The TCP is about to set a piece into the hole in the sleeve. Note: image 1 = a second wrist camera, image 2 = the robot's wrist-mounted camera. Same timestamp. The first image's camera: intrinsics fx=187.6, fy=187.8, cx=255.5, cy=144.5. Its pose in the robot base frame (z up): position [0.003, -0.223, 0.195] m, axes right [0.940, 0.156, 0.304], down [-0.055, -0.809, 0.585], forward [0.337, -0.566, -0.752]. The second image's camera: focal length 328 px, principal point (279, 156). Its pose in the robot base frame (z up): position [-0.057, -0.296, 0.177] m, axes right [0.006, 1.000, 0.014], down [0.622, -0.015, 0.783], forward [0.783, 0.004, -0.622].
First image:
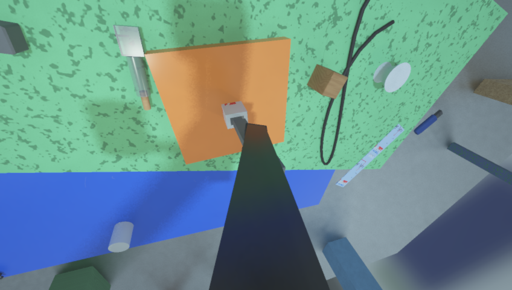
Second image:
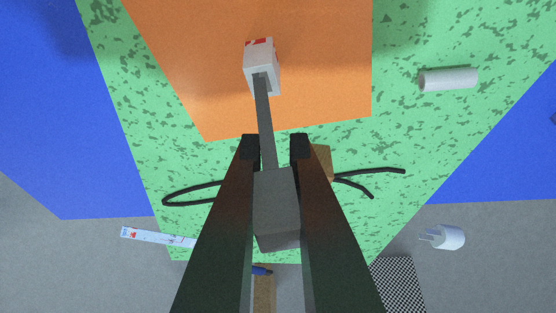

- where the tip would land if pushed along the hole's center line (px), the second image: (260, 85)
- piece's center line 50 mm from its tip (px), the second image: (270, 166)

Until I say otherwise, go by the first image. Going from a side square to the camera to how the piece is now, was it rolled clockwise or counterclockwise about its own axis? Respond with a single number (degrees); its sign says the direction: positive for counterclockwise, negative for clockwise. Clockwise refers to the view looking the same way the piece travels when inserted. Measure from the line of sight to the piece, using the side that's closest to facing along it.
-25
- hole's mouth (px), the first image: (237, 120)
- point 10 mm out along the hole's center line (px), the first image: (240, 126)
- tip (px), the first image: (239, 122)
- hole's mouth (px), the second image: (262, 82)

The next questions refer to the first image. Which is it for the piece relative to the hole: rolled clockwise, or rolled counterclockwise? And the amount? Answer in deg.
clockwise, 6°

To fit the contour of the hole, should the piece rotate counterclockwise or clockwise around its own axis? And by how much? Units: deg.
counterclockwise, 6°

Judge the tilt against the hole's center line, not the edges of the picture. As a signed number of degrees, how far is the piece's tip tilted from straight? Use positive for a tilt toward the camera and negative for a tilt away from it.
-6°

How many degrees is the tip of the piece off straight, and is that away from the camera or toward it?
6°, away from the camera

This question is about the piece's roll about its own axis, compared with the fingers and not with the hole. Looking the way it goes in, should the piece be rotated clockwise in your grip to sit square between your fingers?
Yes

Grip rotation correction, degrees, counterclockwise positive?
-6°

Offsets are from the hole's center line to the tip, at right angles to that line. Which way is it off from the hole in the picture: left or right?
Right

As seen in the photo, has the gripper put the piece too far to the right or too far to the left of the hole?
It has put it too far to the right.
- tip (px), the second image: (260, 86)
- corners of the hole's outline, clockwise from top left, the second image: (251, 73), (266, 70), (272, 91), (258, 93)
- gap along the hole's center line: 1.2 mm
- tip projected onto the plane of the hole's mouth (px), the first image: (238, 121)
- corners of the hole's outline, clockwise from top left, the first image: (230, 118), (243, 115), (244, 122), (231, 125)

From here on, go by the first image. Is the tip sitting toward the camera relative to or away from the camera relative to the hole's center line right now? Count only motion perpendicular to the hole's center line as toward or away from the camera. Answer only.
away
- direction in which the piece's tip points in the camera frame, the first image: [-0.29, -0.50, 0.82]
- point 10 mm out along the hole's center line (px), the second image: (261, 96)

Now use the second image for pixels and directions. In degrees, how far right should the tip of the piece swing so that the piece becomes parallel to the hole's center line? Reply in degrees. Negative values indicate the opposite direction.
6

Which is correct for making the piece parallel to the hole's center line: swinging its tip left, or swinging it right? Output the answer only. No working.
right
